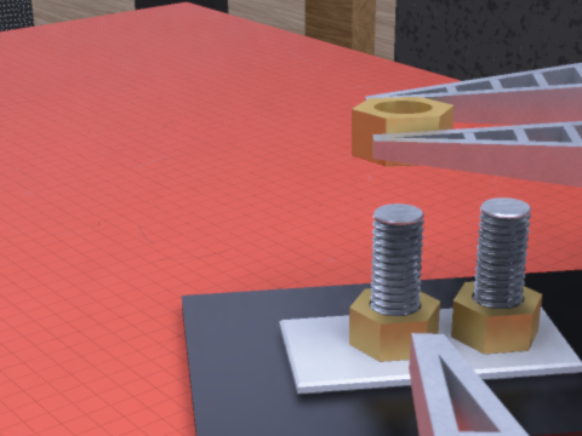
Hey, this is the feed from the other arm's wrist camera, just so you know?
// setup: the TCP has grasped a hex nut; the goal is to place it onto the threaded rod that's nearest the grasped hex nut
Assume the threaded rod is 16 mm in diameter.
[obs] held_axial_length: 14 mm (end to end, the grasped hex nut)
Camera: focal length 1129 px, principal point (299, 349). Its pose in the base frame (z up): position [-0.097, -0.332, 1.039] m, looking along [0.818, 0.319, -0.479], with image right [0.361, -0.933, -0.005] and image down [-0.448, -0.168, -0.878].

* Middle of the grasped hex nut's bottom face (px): (401, 153)
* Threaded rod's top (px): (398, 212)
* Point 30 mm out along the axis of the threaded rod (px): (402, 116)
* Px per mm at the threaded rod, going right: 3.3
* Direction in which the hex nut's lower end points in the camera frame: [0.01, 0.91, 0.42]
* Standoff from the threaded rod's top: 21.9 mm
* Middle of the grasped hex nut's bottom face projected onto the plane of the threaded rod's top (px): (399, 224)
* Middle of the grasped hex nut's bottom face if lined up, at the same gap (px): (401, 143)
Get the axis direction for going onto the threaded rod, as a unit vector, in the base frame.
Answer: [0.00, 0.00, -1.00]
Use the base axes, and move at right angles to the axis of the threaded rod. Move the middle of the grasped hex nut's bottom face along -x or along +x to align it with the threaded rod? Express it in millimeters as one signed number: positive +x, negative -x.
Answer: 9.2
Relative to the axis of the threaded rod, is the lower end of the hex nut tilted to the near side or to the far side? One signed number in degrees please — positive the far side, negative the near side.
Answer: -4
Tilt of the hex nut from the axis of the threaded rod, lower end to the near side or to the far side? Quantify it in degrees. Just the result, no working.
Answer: Near side, 4°
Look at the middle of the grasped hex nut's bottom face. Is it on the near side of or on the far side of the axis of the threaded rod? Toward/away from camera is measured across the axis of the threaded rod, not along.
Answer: Near side
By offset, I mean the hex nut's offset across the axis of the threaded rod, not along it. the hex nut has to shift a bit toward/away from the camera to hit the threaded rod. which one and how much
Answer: away, 9.7 mm
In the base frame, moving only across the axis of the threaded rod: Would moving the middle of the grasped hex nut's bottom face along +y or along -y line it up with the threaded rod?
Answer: +y
